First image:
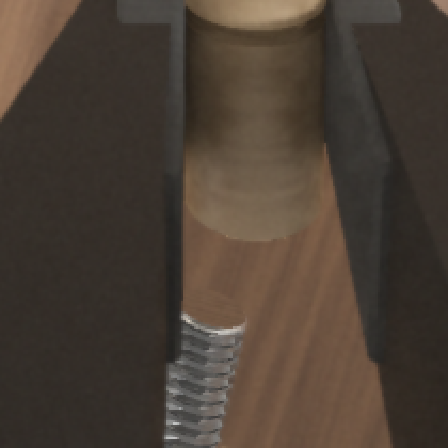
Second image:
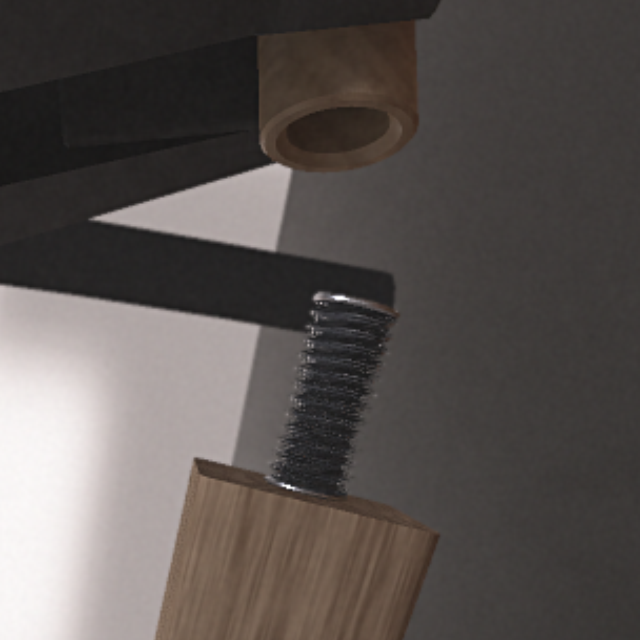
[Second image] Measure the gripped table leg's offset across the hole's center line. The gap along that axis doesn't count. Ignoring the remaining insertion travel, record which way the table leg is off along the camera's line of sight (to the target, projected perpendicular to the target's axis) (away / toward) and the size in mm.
Away, 4 mm
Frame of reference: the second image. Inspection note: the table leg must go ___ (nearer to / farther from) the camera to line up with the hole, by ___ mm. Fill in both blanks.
Nearer to, 4 mm
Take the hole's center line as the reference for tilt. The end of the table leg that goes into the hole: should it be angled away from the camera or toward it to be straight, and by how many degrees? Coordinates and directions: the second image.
Away from the camera, 11°
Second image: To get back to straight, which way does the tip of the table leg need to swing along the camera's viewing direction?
Away from the camera
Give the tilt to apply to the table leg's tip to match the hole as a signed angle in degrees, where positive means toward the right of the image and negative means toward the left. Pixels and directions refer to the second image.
-17°
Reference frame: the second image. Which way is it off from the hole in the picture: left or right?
Right
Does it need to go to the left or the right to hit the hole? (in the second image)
left
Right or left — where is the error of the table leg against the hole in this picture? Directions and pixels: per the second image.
Right
